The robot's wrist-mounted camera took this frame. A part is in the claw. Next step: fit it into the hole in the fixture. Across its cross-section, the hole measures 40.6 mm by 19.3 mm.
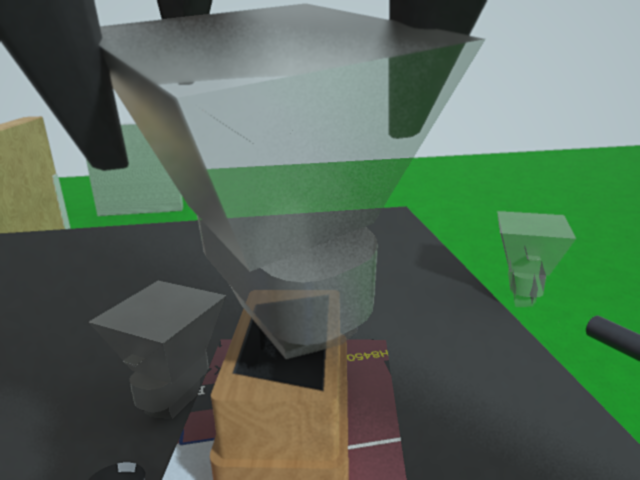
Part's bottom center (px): (285, 319)
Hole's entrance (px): (285, 335)
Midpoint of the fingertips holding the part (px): (267, 149)
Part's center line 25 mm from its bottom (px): (279, 232)
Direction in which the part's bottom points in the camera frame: [0.02, 0.83, 0.55]
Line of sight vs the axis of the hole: 57°
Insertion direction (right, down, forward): [0.03, 0.93, 0.38]
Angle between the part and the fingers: 1°
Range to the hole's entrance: 12.1 cm
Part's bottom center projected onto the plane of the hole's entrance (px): (286, 335)
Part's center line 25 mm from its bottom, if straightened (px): (279, 222)

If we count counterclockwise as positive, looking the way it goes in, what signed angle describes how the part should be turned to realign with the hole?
-37°

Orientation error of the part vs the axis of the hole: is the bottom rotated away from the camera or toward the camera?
Away

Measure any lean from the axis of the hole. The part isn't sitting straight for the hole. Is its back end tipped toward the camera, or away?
Toward

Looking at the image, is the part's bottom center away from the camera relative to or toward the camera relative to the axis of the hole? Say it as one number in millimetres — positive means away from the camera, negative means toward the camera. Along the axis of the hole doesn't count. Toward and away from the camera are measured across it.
-0.3

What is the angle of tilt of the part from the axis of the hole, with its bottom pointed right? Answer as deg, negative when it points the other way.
0

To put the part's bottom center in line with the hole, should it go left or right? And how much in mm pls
0.1 mm left
